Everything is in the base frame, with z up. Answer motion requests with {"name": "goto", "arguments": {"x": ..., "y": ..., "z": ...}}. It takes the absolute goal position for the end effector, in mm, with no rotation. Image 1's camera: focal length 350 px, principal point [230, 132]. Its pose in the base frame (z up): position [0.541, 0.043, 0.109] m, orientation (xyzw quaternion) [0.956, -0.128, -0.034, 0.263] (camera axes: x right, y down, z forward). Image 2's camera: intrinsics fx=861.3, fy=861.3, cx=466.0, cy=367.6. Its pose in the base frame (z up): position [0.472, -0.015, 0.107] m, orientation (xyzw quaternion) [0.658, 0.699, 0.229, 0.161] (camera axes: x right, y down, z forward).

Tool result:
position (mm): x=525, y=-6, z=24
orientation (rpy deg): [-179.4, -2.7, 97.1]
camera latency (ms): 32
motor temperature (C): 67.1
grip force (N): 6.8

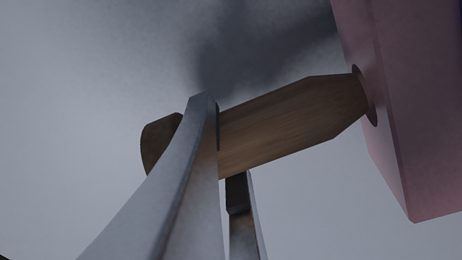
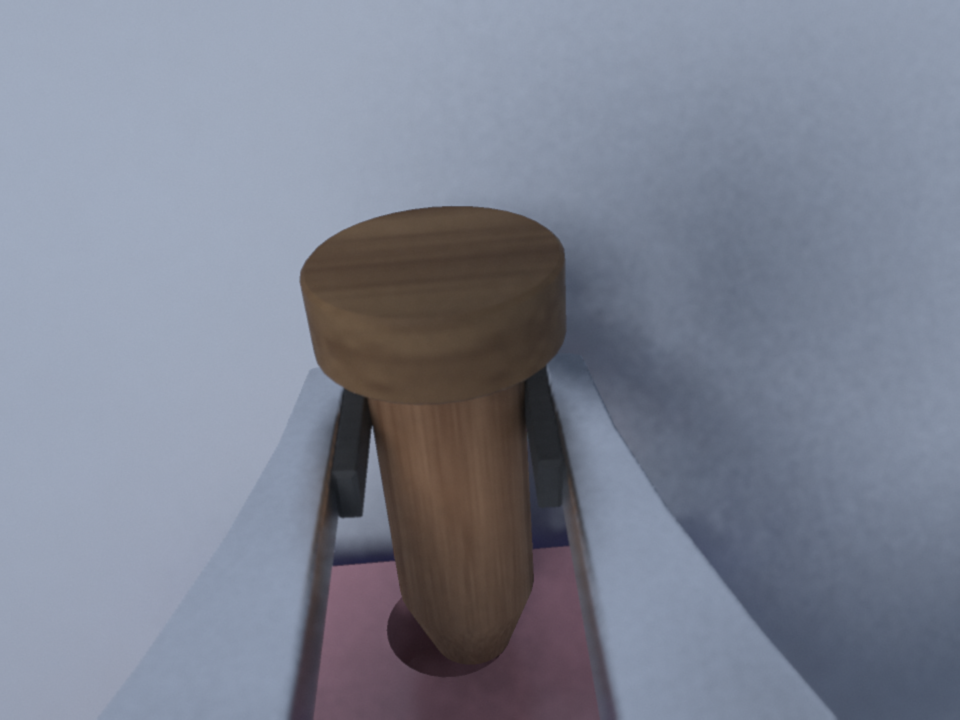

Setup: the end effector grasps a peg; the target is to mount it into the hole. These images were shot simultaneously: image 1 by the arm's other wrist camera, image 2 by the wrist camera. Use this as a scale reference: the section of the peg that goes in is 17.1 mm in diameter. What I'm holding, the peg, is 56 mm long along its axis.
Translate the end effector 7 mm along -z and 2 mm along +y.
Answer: {"name": "goto", "arguments": {"x": 525, "y": -4, "z": 17}}

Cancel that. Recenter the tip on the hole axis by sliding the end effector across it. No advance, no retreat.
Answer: {"name": "goto", "arguments": {"x": 525, "y": -9, "z": 21}}
